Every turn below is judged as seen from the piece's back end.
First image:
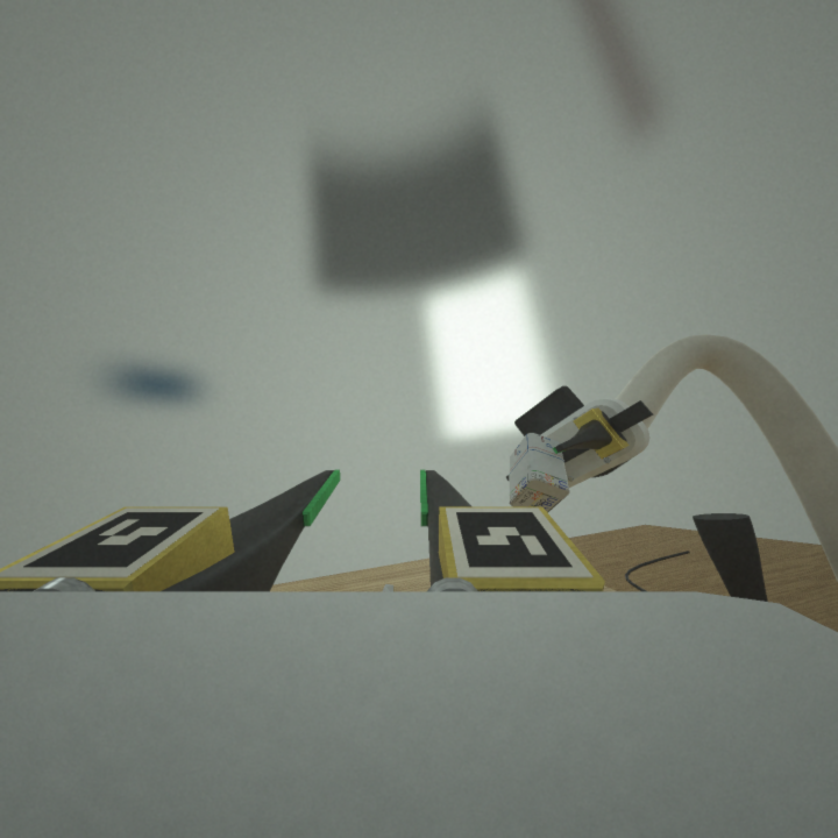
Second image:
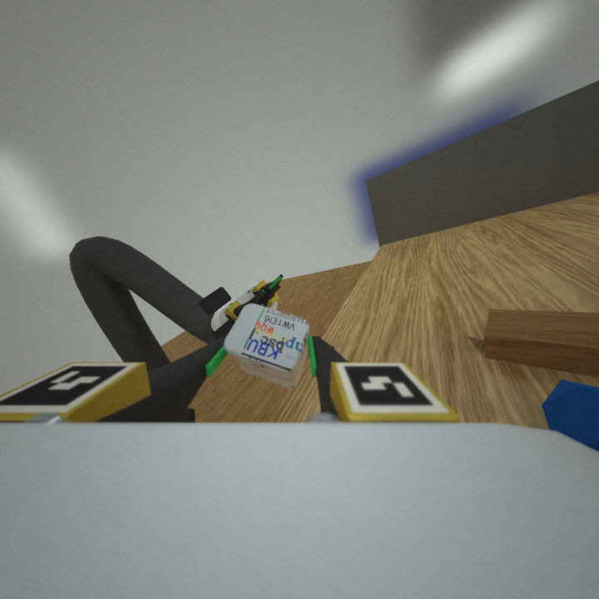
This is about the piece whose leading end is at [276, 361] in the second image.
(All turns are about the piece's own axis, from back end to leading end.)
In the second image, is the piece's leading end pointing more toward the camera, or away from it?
away
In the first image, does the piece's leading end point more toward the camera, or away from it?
toward
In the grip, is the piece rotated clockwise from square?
yes
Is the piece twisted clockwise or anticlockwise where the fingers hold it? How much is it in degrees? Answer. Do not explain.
clockwise, 18.7°
